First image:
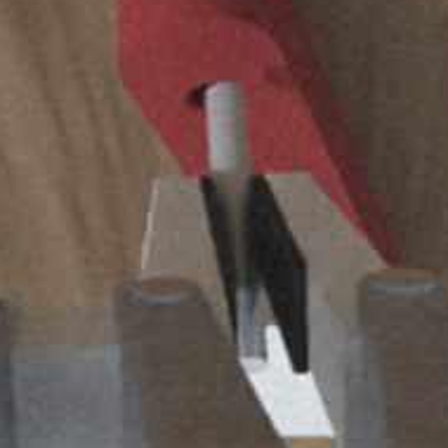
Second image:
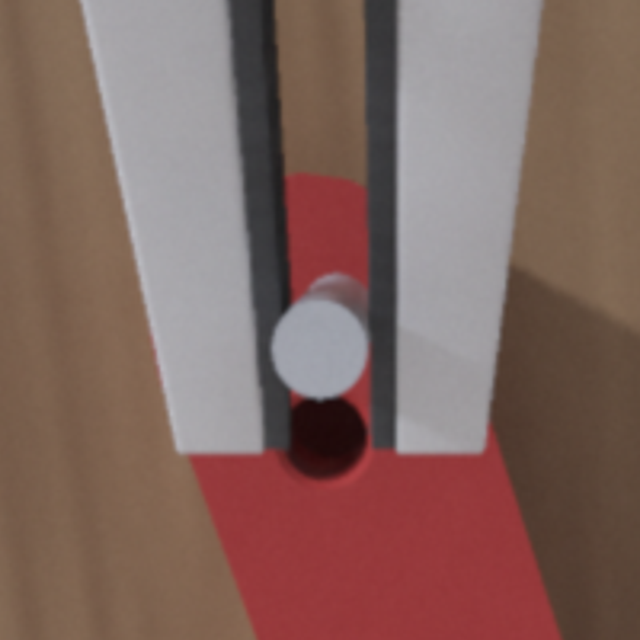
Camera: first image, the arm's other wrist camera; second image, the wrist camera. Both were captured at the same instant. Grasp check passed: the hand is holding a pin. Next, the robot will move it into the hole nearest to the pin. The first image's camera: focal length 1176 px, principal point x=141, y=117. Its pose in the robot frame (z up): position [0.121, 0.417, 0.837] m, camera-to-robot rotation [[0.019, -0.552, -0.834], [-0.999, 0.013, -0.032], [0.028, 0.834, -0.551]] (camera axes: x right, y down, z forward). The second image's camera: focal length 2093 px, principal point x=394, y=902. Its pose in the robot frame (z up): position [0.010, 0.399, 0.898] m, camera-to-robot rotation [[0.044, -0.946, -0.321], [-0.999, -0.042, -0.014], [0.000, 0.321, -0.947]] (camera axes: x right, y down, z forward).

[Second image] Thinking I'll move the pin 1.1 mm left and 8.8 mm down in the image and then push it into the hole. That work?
Yes. It's already straight, so go ahead.
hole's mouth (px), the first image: x=211, y=99
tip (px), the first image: x=224, y=93
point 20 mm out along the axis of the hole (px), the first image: x=221, y=234
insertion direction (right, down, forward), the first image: [-0.03, -0.83, 0.55]
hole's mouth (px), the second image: x=324, y=438
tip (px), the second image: x=337, y=311
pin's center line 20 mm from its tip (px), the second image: x=328, y=330
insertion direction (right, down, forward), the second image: [0.00, -0.32, 0.95]
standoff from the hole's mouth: 5.2 mm
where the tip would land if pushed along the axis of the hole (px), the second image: x=339, y=307
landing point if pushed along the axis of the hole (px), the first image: x=222, y=59
